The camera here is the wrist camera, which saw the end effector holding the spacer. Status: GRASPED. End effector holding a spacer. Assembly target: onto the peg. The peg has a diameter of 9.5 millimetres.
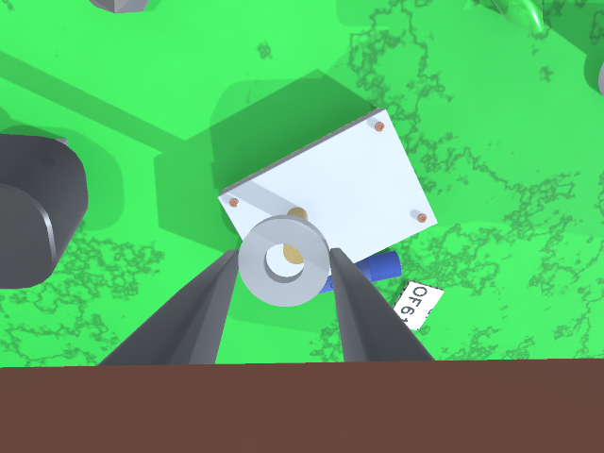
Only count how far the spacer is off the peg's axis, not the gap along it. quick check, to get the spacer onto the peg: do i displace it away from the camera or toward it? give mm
toward the camera, 1 mm

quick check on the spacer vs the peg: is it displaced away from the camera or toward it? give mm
away from the camera, 1 mm

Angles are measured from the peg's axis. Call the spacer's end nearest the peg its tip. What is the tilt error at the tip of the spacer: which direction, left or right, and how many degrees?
Right, 6°

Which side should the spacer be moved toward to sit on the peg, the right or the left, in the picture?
right

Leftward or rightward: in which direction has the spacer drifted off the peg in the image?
Leftward

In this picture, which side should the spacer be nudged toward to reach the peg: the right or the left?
It should be nudged toward the right.
